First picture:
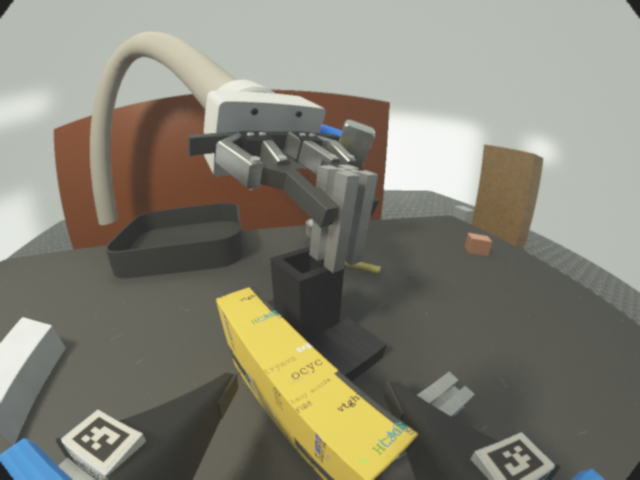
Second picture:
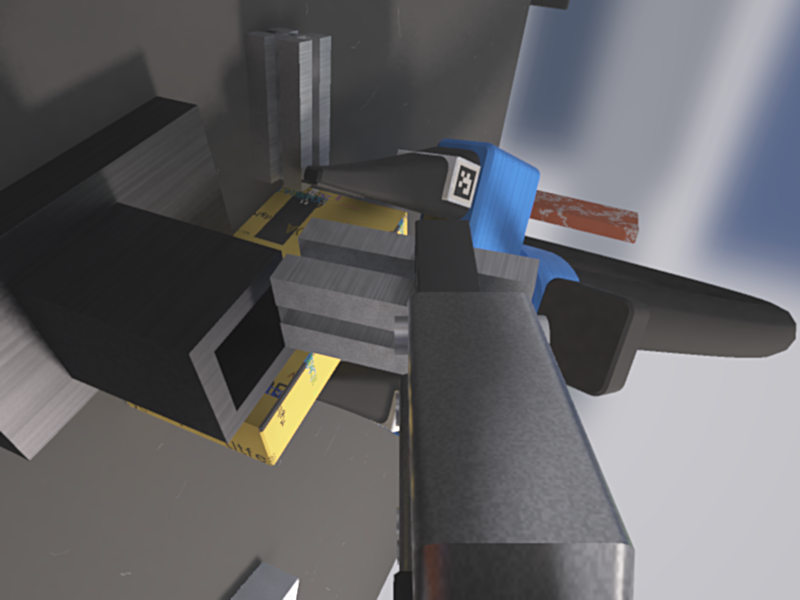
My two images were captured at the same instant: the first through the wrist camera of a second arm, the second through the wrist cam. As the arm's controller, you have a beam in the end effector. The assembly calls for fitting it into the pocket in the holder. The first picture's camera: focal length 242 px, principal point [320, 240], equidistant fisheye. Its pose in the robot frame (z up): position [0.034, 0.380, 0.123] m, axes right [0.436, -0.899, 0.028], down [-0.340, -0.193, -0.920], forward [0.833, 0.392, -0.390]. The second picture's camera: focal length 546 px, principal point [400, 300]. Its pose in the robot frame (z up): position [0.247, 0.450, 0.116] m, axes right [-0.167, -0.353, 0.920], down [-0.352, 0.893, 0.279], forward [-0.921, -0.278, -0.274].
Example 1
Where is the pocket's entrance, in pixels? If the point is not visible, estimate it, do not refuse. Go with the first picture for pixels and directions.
[306, 261]
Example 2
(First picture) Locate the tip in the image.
[335, 258]
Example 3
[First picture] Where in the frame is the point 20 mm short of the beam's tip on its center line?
[340, 224]
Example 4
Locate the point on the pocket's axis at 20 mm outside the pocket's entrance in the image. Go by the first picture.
[306, 227]
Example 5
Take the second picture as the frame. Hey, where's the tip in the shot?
[298, 282]
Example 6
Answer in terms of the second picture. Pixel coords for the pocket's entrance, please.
[254, 347]
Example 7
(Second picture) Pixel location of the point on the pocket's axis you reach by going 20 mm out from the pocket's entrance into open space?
[337, 377]
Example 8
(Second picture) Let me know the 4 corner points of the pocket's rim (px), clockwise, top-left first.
[272, 283], [286, 344], [236, 412], [213, 351]
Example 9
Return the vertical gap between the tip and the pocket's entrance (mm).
4.5
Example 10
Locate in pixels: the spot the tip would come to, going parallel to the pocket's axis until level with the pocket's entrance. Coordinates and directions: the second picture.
[280, 276]
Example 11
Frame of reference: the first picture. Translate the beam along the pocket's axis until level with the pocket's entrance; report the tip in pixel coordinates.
[334, 265]
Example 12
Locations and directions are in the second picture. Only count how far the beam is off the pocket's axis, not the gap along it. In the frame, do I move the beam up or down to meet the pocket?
down
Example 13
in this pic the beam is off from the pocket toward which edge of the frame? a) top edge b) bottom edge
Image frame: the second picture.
a
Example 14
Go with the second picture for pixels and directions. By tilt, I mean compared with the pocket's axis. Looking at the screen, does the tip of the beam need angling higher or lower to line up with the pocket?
Higher
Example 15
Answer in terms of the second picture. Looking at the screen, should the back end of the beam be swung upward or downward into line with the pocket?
downward
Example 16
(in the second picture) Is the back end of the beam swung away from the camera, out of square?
Yes
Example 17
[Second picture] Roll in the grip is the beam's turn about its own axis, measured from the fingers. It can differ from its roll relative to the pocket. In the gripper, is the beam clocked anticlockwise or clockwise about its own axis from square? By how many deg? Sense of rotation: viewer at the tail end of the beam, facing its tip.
0 degrees
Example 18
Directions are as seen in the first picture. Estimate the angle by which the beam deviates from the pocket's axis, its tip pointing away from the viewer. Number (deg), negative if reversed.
5
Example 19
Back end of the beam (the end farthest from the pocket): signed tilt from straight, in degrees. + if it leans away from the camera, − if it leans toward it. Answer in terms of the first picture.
-5°
